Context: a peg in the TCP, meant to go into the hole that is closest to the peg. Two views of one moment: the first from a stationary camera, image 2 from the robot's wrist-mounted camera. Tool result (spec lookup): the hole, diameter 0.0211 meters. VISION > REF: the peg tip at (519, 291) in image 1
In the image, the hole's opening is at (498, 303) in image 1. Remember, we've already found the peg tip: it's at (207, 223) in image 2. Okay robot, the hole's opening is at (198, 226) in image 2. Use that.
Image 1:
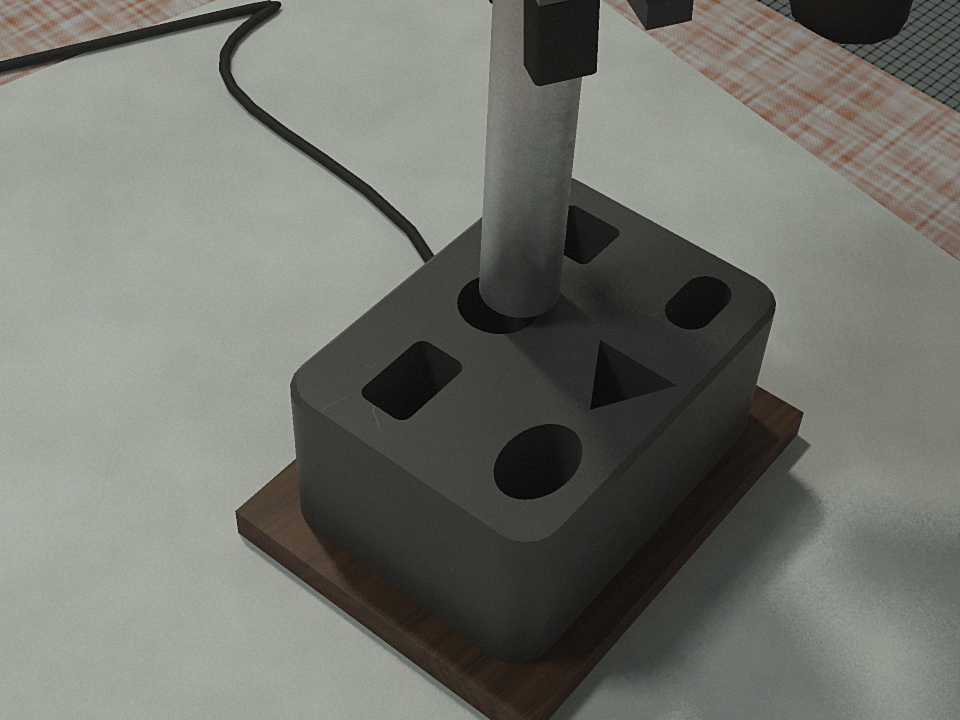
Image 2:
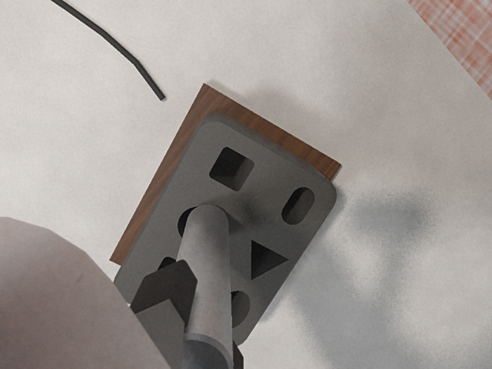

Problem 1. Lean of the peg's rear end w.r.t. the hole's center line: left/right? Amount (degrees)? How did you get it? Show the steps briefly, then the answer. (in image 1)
Tip at (519, 291)
50 mm back along its center line: (530, 138)
If it were straight, that would be at (530, 138)
The difference has a component of 0.0 px left
At about 4.37 px/mm, that's 0.0 / 4.37 = 0.0 mm
Its rear end leans asin(0.0 / 50) = 0° that way
Final answer: 0°
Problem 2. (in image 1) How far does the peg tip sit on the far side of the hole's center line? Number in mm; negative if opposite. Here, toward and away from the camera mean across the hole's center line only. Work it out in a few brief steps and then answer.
Image 1: tip at (519, 291), hole at (498, 303)
Image 2: tip at (207, 223), hole at (198, 226)
Let g be the gap along the axis, d the offset away from image 1's camera, and s the offset to the right in image 1
s ≈ 5.0 mm
In image 1 it looks 3.5 mm out along the axis: 0.69 g + 0.72 d - 0.01 s = 3.5
In image 2 it looks -2.2 mm out along the axis: 0.35 g - 0.9 d - 0.27 s = -2.2
Solving: g = 3.0 mm, d = 2.1 mm
Final answer: 2.1
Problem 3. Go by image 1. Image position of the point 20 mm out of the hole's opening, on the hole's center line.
(502, 246)
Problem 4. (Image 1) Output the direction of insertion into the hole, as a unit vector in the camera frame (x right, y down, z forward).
[-0.04, 0.67, 0.74]
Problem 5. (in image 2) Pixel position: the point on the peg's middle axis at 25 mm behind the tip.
(205, 243)
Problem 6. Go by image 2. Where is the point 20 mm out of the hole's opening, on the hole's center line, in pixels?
(195, 241)
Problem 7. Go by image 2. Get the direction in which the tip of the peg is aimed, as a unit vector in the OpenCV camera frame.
[-0.05, -0.26, 0.96]
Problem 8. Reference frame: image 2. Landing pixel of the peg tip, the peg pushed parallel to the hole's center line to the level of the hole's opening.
(208, 221)
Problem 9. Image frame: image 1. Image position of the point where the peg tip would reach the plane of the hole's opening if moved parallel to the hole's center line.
(518, 299)
